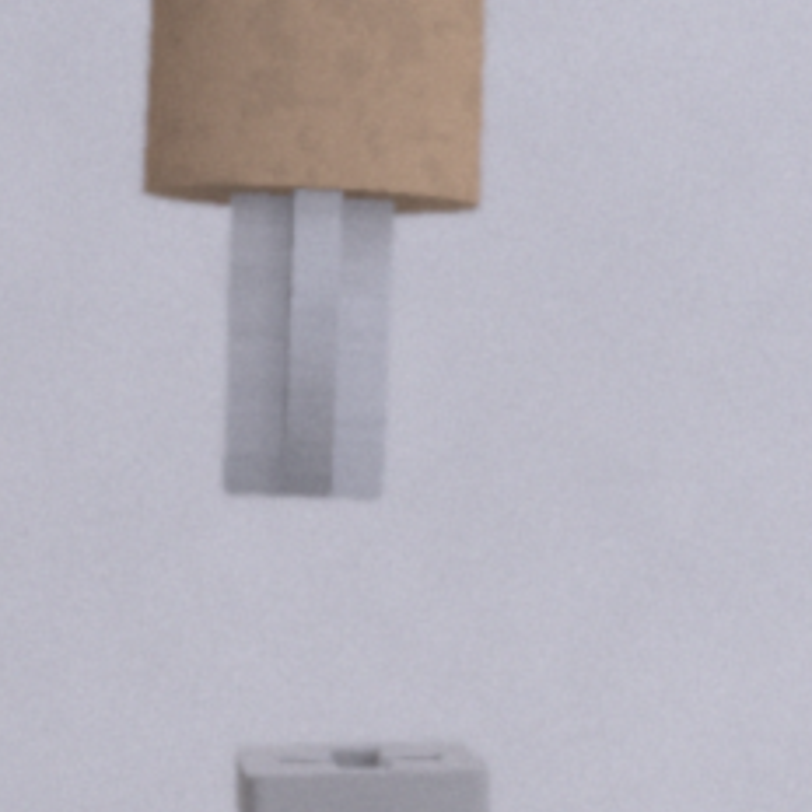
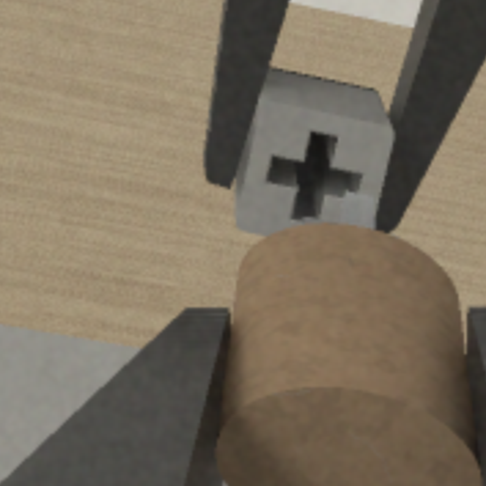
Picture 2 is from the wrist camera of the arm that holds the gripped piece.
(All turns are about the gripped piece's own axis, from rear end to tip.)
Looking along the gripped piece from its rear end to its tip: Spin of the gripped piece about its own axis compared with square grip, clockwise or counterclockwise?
clockwise

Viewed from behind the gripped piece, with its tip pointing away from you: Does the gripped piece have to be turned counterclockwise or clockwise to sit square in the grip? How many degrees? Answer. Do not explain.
counterclockwise, 13°

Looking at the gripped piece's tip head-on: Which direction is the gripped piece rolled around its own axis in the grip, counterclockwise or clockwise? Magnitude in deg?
counterclockwise, 13°

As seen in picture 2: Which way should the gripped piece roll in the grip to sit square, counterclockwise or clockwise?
counterclockwise
